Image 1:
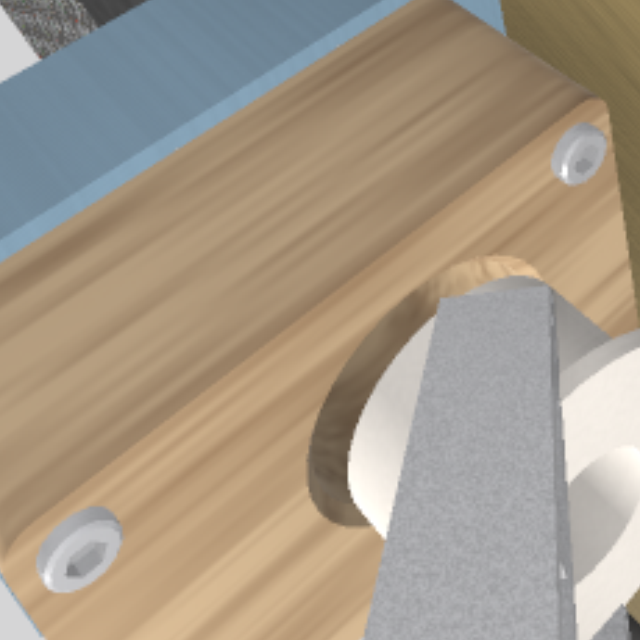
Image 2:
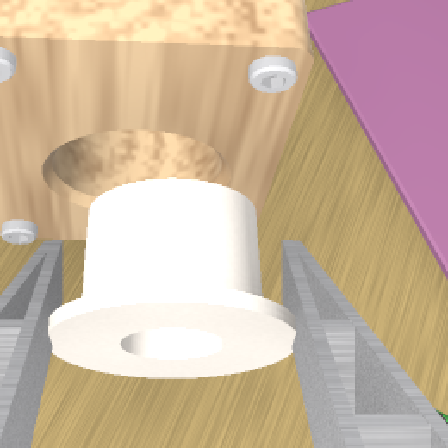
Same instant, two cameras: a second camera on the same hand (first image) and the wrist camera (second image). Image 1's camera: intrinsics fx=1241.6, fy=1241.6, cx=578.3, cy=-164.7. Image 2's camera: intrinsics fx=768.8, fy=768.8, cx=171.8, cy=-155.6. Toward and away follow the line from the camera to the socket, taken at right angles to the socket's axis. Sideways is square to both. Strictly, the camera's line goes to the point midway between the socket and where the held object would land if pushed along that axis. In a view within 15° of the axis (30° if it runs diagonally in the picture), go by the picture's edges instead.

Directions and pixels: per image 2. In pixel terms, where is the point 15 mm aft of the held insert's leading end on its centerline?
[172, 319]

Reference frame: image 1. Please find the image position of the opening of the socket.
[437, 390]

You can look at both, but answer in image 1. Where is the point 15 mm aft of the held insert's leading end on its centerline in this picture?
[563, 498]

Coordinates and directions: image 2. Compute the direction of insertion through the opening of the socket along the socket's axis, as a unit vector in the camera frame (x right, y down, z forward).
[0.00, -0.67, 0.74]

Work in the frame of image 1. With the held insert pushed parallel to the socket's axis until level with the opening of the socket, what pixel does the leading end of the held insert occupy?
[423, 358]

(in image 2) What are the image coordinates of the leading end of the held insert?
[172, 215]

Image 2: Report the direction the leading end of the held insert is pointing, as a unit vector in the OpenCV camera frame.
[0.00, -0.67, 0.74]

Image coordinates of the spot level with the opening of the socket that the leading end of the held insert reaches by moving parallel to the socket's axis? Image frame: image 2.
[172, 175]

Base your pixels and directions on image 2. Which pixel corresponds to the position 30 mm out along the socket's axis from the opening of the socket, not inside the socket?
[129, 387]

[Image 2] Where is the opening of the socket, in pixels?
[136, 175]

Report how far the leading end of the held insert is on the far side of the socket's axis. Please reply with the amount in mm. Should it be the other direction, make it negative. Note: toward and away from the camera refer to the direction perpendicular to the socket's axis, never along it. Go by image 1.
-5.9

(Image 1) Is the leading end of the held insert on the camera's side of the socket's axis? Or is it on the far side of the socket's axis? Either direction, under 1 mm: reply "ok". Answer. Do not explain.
Camera's side

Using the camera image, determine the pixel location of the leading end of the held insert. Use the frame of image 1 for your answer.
[463, 398]
